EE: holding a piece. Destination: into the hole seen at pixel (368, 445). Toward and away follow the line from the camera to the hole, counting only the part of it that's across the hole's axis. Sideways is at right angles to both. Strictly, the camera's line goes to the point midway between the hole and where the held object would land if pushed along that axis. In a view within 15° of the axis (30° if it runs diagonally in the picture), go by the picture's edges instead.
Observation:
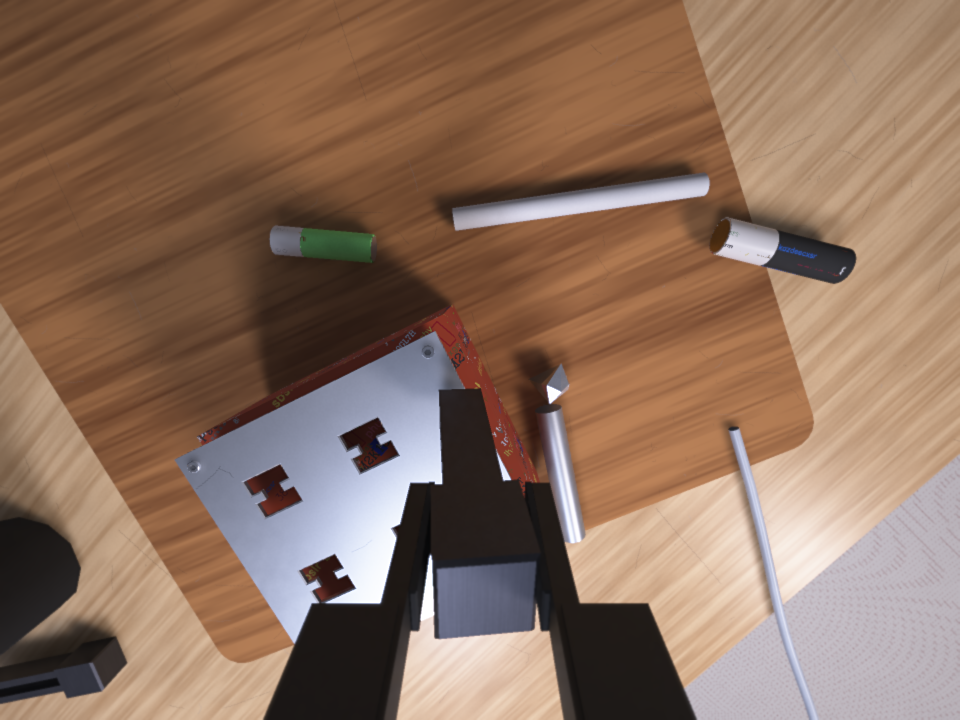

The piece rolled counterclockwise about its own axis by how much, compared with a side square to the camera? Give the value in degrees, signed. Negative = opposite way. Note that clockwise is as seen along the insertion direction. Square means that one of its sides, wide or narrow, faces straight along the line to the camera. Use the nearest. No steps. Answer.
-7
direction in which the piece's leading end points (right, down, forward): [-0.10, -0.37, 0.92]
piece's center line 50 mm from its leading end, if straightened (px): (450, 468)
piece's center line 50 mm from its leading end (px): (473, 505)
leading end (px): (460, 407)

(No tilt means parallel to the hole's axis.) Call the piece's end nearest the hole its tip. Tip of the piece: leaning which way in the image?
Left

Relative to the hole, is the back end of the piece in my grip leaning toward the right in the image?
Yes

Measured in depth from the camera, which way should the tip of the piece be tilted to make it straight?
Away from the camera

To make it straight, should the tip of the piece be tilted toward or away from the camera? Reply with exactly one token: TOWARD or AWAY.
AWAY

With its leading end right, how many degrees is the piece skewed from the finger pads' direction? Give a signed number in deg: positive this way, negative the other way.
-6

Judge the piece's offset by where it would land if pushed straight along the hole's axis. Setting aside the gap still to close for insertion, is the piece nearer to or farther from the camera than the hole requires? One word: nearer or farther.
nearer

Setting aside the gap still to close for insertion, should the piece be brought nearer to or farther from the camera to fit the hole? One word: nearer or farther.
farther

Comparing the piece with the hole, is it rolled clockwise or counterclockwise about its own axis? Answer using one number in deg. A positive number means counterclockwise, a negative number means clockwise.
-26

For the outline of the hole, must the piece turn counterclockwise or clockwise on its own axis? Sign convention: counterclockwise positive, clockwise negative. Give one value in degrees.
26
